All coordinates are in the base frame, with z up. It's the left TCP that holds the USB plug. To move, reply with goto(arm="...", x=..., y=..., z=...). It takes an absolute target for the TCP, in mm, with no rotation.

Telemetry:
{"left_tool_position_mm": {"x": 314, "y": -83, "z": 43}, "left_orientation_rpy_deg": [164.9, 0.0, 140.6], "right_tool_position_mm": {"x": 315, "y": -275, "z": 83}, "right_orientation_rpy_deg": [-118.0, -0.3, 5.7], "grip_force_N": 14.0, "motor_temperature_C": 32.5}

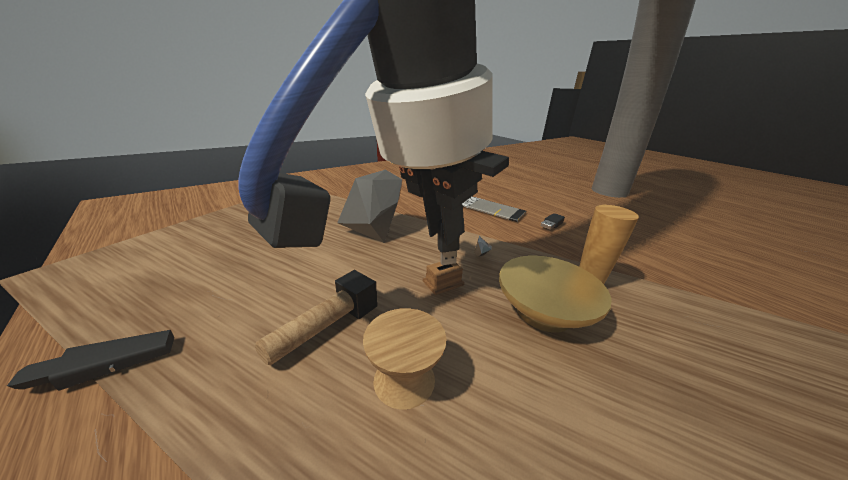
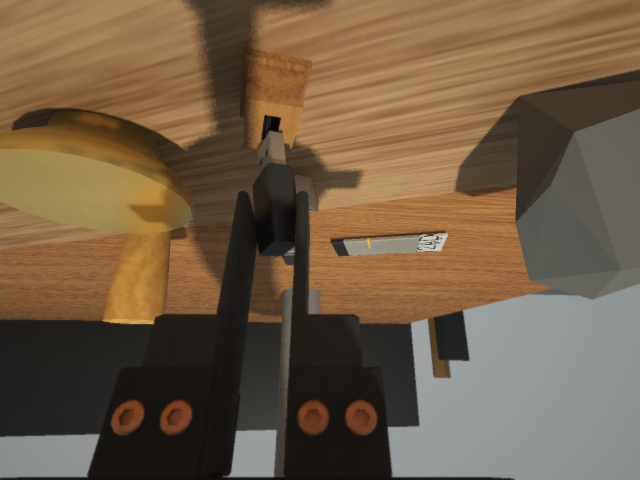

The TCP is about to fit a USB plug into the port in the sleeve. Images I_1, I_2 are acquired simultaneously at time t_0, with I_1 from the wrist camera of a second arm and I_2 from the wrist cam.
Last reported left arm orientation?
[164.9, 0.0, 140.6]

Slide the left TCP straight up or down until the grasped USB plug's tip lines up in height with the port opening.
goto(arm="left", x=314, y=-83, z=40)
